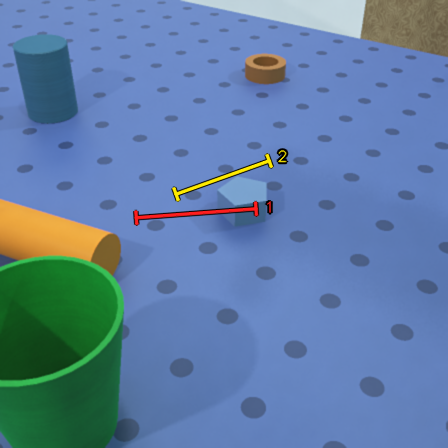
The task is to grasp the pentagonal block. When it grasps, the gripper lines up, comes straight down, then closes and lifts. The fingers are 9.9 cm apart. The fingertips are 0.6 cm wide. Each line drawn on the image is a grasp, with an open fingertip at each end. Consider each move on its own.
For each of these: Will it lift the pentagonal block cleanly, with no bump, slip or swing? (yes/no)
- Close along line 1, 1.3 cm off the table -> no
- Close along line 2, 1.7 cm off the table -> no
